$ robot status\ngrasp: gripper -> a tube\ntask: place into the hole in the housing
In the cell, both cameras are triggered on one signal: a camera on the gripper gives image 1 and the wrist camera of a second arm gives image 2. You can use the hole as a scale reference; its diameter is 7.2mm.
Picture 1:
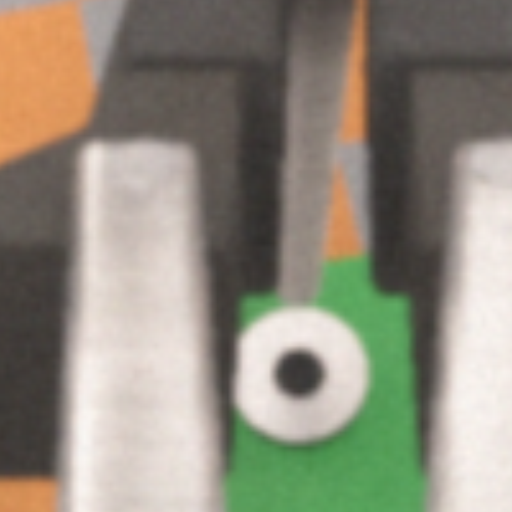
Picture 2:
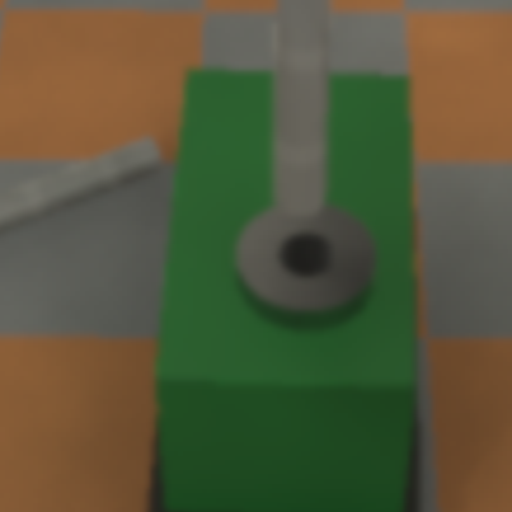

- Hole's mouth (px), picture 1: (299, 373)
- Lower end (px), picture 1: (296, 282)
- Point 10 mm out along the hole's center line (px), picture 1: (298, 346)
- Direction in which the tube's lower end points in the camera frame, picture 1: [-0.03, 0.39, 0.92]
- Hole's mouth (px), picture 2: (306, 254)
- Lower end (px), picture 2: (299, 200)
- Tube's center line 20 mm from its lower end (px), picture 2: (302, 62)
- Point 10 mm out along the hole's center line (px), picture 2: (308, 203)
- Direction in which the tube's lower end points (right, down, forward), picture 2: [-0.02, 0.84, 0.54]
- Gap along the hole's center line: 17 mm
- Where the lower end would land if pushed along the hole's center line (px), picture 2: (298, 289)
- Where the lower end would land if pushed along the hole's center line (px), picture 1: (298, 331)
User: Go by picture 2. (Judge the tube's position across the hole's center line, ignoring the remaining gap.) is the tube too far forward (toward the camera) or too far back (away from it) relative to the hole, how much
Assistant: too far forward, 6 mm
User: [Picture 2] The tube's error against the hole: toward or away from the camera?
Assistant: Toward
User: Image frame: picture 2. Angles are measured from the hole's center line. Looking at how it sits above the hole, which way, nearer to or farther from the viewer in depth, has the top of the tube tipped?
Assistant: Away from the viewer
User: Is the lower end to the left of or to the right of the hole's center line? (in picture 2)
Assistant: Left
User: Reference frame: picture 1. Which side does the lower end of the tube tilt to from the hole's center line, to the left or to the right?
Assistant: Left
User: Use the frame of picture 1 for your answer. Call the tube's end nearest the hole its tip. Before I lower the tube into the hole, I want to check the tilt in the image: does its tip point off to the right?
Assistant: No
